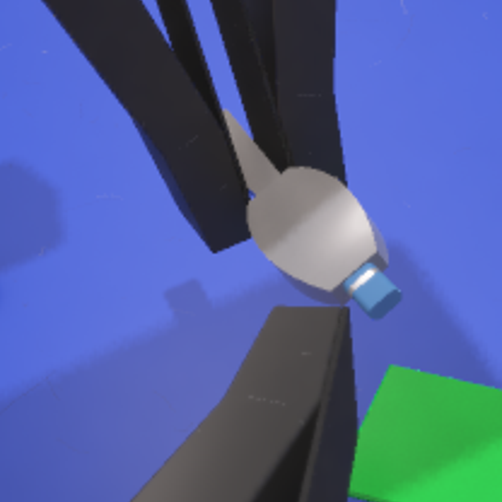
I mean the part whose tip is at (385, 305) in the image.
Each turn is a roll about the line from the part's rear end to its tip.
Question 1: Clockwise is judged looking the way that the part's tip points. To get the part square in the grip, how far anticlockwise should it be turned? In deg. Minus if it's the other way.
20

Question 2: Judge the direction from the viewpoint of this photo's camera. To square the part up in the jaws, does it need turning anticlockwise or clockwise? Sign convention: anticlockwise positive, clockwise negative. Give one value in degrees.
-20

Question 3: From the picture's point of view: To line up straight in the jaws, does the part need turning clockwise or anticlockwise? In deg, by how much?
20 degrees clockwise

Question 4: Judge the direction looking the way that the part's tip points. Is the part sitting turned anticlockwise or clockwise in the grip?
Clockwise
